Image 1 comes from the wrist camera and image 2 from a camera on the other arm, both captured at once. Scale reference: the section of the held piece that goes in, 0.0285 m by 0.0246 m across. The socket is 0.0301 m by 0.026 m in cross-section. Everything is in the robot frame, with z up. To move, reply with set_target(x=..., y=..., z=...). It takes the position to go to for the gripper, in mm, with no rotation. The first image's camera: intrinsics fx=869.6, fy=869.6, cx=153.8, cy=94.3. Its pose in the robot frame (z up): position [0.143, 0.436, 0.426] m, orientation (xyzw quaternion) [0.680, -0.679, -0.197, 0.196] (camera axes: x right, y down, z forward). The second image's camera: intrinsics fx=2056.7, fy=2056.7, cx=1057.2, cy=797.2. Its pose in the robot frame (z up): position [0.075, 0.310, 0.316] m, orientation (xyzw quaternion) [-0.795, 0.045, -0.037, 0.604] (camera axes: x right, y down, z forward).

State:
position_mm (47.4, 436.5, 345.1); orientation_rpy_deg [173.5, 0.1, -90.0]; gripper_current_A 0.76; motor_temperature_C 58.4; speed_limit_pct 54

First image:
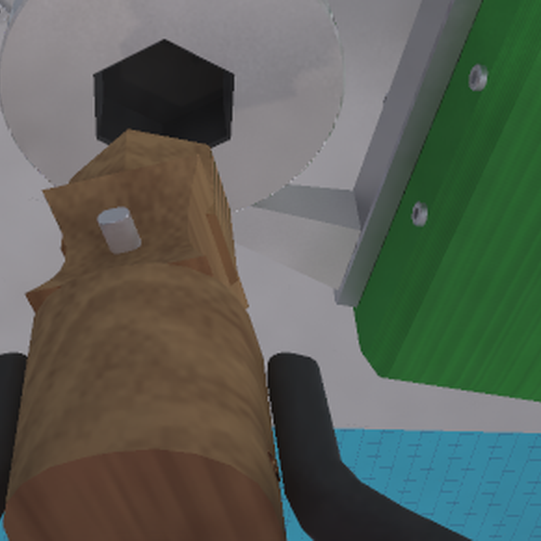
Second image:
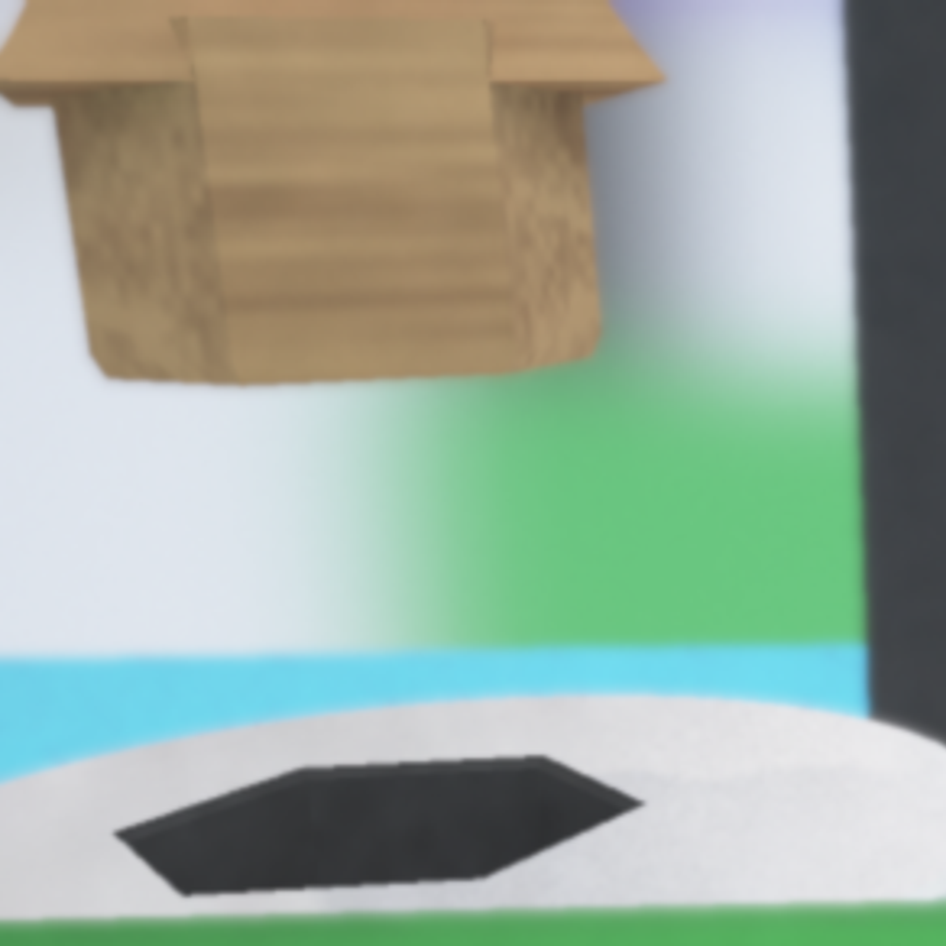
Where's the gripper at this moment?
(47.4, 436.5, 345.1)
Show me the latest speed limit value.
54%
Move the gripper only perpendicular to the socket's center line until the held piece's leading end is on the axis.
set_target(x=46.3, y=434.0, z=345.1)
